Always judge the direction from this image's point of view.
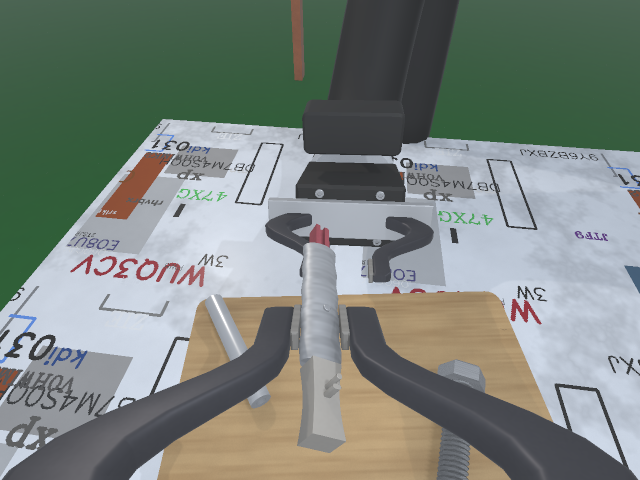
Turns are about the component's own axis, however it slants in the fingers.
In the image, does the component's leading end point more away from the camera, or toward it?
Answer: away
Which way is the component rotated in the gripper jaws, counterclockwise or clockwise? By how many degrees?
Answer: clockwise, 30 degrees
